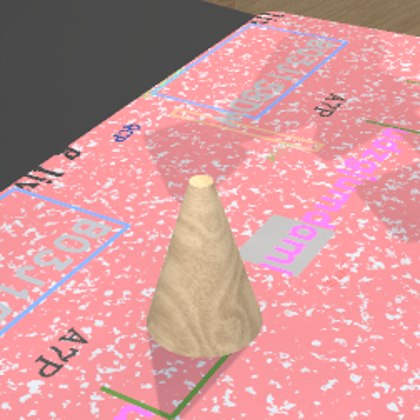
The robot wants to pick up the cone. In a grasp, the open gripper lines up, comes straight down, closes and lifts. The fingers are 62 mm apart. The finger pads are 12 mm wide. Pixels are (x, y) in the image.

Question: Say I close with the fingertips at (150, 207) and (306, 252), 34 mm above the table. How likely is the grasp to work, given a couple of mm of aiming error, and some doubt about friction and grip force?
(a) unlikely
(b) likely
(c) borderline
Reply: c
